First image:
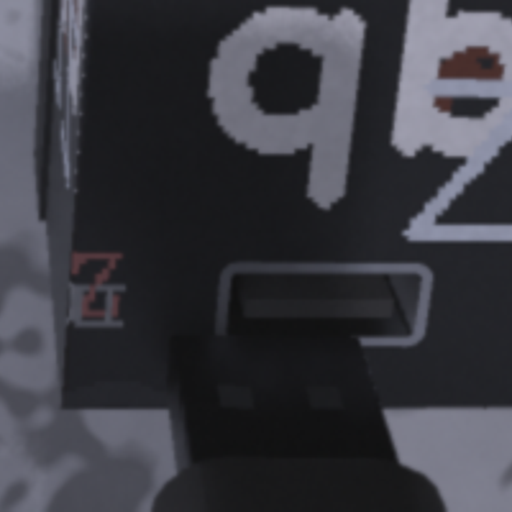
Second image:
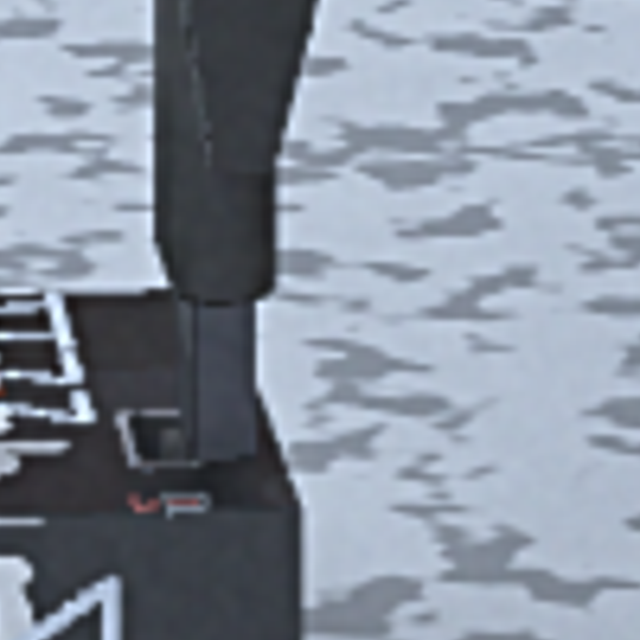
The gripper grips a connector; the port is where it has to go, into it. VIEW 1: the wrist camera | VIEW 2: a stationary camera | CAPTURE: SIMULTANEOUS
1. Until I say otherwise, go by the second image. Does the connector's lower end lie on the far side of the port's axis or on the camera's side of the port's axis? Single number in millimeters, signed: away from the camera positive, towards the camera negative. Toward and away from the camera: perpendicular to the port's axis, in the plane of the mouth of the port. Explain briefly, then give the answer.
The second image: tip at (216, 434), port at (165, 439)
The first image: tip at (262, 364), port at (323, 304)
Let g be the gap along the axis, d the offset away from the second image's camera, and s the offset to the right in the second image
s ≈ 3.6 mm
In the second image it looks 0.3 mm out along the axis: 0.96 g + 0.3 d = 0.3
In the first image it looks -4.9 mm across the axis (right is positive): 0.88 d - 0.47 s = -4.9
Solving: g = 1.5 mm, d = -3.6 mm
=> -3.6
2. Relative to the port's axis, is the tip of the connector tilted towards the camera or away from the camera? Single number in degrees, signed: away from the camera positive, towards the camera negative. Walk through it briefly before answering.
If it were straight, the connector would be seen about 73° from end-on
It's seen about 71° from end-on
Its rear end leans 73 - 71 = 2° towards the camera, so its tip points away from the camera
=> 2
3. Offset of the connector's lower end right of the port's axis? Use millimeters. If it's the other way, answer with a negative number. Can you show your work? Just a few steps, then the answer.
Tip at (216, 434), port at (165, 439)
Gap along the axis ≈ 1.4 mm
Pushed straight in, it lands at (216, 454)
Its miss has a component of 51.0 px right
Scale that way ≈ 13.99 px/mm
Offset = 51.0 / 13.99 = 3.6 mm
=> 3.6
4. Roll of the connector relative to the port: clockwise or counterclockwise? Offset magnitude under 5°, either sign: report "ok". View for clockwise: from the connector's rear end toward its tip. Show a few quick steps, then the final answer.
Across its tip, its midline runs from (184, 436) to (247, 433)
Matched to the port, that would run from (184, 435) to (247, 433)
So it's rolled about 1° counterclockwise
=> ok
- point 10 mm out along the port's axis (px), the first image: (363, 418)
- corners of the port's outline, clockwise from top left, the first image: (231, 271), (422, 272), (413, 336), (224, 336)
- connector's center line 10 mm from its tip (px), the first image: (289, 484)
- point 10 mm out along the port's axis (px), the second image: (164, 303)
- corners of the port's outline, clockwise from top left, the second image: (124, 415), (190, 413), (206, 464), (139, 466)
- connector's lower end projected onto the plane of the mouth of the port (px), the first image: (258, 348)
